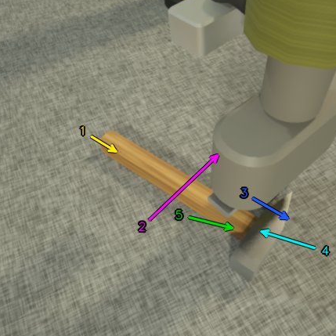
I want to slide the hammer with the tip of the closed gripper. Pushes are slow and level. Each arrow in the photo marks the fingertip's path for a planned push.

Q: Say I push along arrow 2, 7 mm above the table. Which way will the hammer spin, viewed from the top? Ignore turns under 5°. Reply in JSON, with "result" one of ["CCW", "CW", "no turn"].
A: {"result": "CW"}
